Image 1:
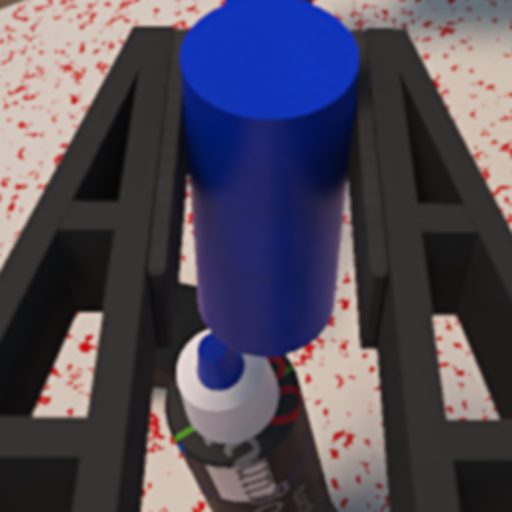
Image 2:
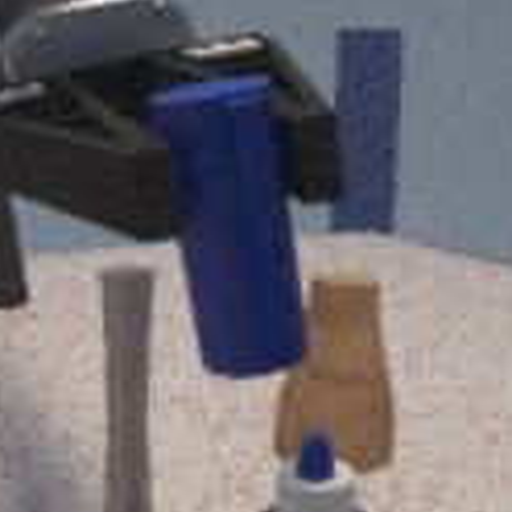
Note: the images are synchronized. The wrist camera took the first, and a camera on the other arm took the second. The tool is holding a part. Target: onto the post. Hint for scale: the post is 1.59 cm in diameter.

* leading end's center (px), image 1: [266, 295]
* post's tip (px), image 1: [212, 346]
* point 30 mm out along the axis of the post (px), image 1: [171, 240]
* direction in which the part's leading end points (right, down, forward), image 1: [-0.01, 0.73, 0.68]
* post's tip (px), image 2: [316, 438]
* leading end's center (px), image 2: [255, 355]
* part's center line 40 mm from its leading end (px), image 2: [216, 131]
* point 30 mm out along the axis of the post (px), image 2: [317, 278]
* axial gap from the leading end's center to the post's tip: 17 mm
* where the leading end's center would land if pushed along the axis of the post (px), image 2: [256, 442]
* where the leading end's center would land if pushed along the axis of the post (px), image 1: [282, 351]

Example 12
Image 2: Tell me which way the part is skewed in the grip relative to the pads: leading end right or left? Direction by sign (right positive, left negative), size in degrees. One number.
0

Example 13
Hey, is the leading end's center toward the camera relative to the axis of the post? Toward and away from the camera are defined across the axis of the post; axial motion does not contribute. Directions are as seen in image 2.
yes

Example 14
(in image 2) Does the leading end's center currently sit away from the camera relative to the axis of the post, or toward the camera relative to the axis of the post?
toward

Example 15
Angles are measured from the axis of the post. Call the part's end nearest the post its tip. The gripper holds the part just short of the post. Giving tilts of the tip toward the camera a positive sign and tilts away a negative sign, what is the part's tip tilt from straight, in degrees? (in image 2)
-5°

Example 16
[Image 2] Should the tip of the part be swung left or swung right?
It should be swung left.

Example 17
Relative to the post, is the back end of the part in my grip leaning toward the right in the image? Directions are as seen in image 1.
Yes

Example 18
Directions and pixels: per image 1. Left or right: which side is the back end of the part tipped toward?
Right
